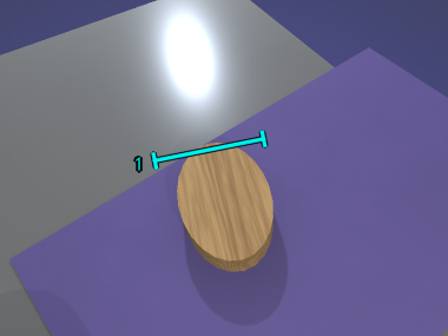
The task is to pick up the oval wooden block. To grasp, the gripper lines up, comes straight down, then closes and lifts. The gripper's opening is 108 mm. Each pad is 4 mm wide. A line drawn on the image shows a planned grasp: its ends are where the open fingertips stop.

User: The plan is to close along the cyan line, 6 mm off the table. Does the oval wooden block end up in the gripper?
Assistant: No.
